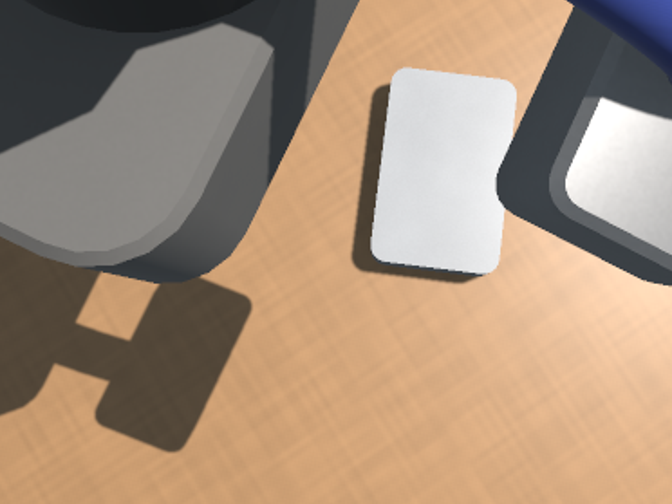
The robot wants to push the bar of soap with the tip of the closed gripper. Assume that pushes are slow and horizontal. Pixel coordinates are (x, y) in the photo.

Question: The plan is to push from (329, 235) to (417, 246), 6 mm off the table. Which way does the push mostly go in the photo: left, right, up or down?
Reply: right

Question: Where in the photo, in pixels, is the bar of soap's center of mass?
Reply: (442, 173)

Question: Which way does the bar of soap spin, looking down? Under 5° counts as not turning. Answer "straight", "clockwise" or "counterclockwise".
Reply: counterclockwise
